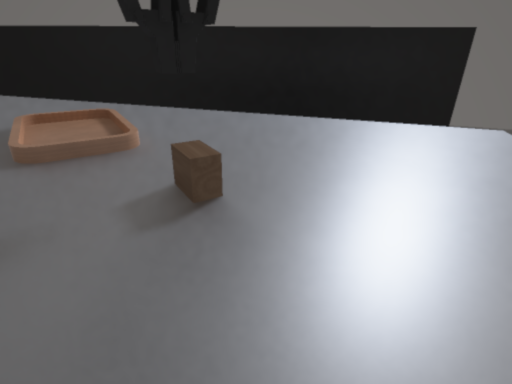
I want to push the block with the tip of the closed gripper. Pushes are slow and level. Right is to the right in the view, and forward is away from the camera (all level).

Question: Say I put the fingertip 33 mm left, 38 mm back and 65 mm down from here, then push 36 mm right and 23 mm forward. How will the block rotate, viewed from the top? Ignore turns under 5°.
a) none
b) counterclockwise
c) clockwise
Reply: c
